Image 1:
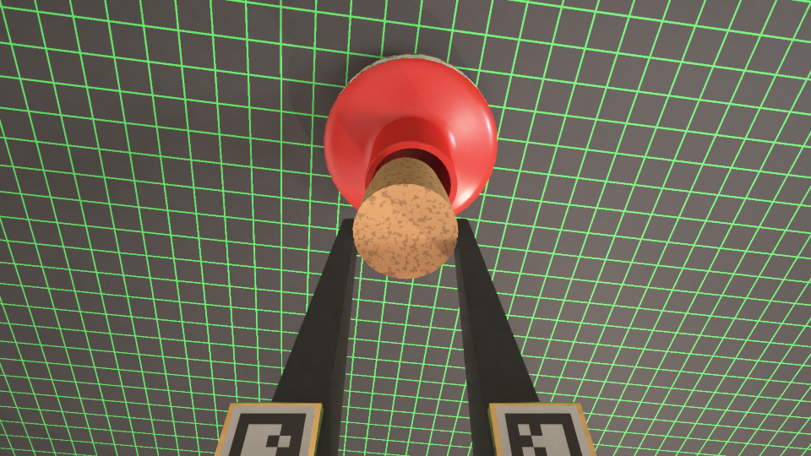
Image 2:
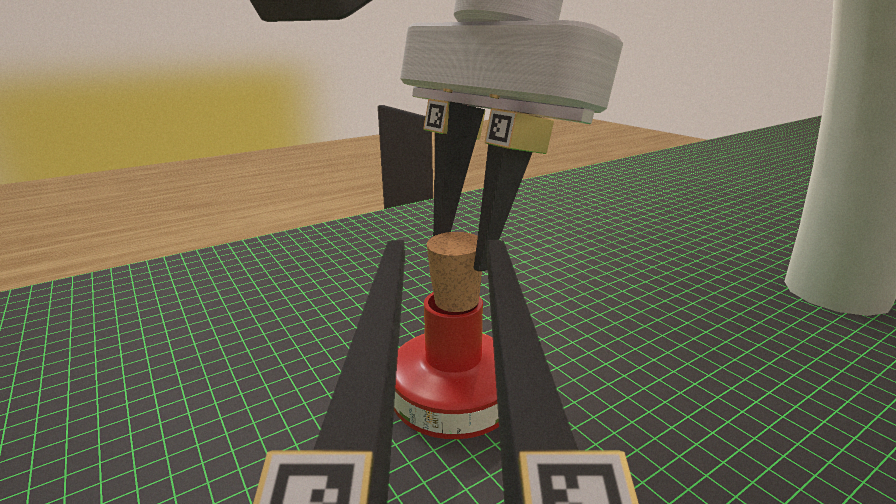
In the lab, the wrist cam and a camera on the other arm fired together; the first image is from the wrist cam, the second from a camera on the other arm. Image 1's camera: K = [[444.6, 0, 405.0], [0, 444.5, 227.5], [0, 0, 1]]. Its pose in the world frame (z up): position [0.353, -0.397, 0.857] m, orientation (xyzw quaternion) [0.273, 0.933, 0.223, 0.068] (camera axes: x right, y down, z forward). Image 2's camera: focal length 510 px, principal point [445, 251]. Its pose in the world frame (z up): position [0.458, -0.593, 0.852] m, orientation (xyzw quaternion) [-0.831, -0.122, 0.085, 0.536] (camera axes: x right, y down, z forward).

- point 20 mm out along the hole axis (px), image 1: [411, 209]
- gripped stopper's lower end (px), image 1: [405, 190]
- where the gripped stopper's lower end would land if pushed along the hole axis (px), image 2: [456, 302]
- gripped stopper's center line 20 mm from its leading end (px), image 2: [455, 269]
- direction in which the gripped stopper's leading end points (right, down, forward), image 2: [0.04, 0.90, 0.43]
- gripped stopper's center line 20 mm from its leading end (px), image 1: [405, 212]
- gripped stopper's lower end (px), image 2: [456, 300]
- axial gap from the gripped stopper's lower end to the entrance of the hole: 2 mm
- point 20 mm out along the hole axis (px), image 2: [453, 271]
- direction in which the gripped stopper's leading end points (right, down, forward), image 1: [0.00, -0.42, 0.91]
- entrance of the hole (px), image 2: [453, 301]
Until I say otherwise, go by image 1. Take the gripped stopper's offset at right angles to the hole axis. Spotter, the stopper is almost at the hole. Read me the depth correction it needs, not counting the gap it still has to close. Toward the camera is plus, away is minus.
+1 mm
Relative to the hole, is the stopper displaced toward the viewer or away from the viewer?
Away from the viewer
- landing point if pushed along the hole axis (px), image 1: [405, 189]
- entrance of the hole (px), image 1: [411, 186]
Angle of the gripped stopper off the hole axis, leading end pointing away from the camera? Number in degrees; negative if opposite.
2.1
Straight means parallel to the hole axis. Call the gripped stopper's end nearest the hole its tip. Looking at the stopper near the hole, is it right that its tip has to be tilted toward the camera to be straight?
Yes
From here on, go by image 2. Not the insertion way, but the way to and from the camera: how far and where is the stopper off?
1 mm too close to the camera
